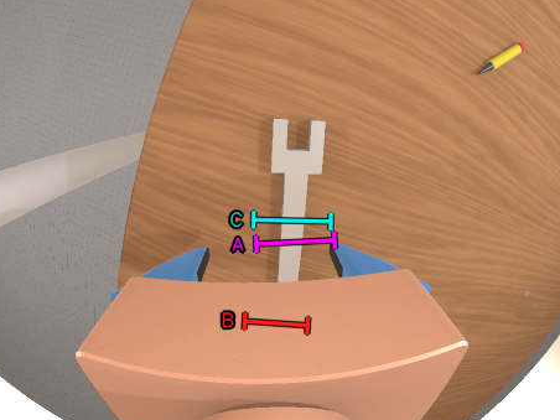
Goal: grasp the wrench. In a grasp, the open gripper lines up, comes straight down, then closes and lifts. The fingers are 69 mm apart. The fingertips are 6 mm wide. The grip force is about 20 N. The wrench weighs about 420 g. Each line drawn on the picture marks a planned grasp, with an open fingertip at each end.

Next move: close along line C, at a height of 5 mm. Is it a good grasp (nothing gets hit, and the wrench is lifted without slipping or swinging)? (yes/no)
yes
